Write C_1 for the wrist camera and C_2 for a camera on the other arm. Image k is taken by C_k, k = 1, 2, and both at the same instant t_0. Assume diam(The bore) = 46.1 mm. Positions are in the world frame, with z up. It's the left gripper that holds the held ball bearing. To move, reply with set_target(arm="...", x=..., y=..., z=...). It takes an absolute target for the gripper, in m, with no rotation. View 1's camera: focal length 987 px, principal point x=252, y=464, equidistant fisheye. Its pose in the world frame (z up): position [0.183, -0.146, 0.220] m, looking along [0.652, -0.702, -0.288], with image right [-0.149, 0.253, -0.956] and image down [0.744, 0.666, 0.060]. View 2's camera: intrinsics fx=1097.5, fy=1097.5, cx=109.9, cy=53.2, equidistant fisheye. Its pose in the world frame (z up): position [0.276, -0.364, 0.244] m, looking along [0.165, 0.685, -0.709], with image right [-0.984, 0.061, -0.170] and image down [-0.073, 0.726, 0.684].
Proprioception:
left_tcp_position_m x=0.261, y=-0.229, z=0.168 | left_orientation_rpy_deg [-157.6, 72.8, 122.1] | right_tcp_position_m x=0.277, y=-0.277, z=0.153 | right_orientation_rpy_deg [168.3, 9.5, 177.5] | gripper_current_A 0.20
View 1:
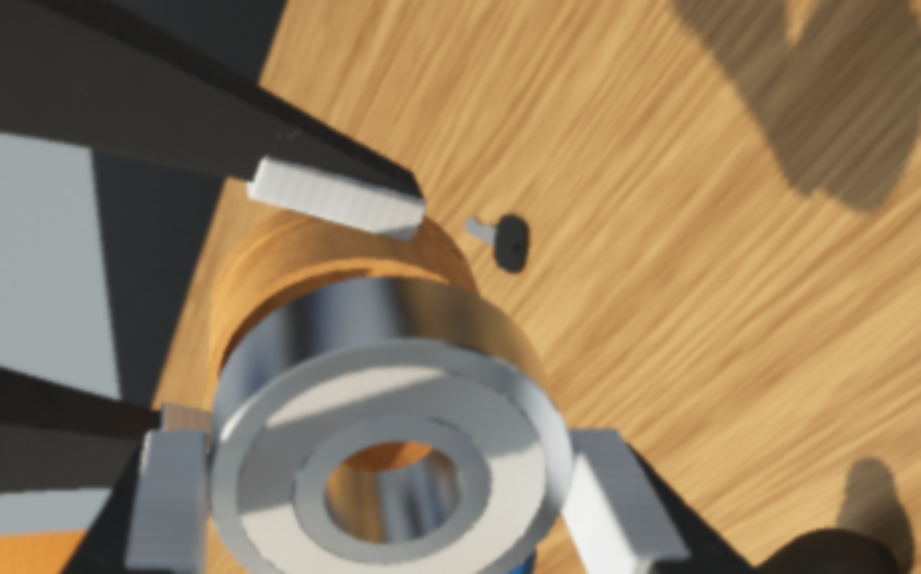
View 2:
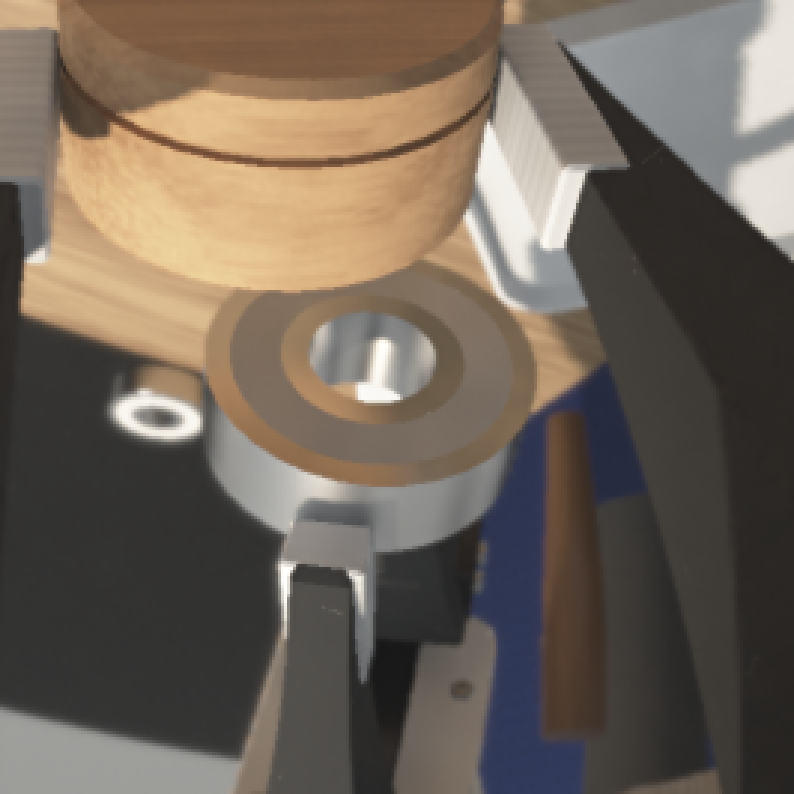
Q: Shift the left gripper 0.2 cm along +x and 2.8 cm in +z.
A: set_target(arm="left", x=0.263, y=-0.229, z=0.196)
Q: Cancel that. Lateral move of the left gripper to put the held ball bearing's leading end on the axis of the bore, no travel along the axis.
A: set_target(arm="left", x=0.277, y=-0.228, z=0.166)
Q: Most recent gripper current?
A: 0.20 A
